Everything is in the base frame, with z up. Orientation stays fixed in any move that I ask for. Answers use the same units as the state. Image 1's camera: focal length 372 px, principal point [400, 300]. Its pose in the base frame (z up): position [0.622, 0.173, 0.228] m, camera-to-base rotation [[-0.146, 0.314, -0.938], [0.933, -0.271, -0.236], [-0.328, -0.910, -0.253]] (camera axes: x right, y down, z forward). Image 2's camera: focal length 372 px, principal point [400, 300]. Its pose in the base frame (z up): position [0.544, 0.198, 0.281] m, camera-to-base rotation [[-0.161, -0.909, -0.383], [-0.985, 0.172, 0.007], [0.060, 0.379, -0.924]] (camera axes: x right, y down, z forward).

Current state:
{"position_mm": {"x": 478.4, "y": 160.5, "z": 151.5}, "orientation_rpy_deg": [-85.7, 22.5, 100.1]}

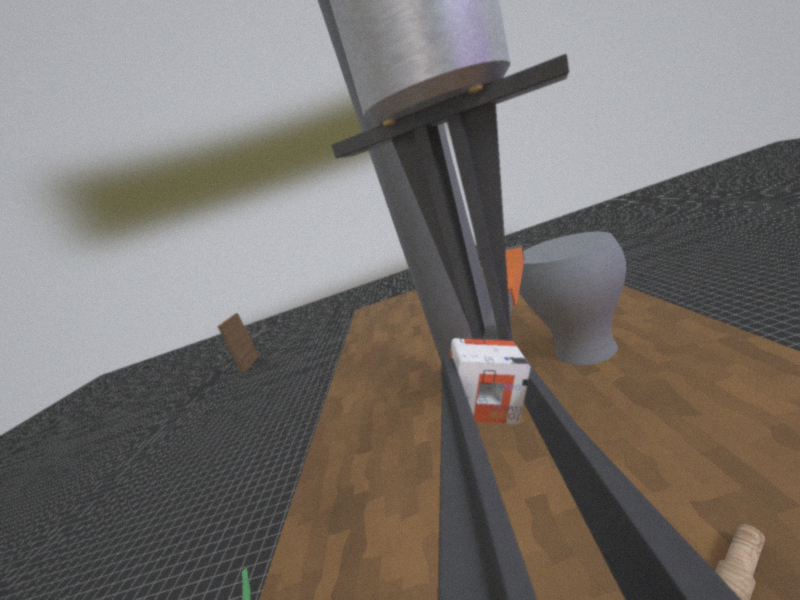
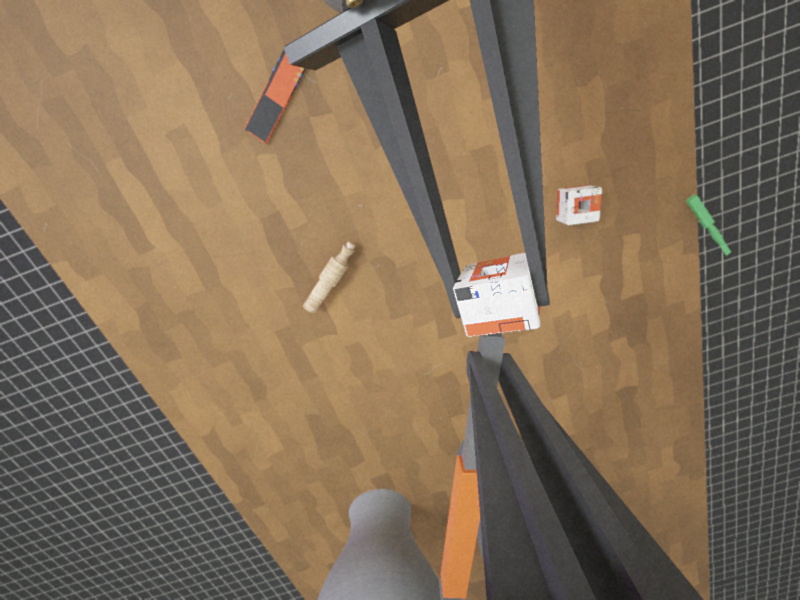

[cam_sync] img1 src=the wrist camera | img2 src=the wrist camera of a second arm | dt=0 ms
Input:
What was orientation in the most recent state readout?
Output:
[-85.7, 22.5, 100.1]
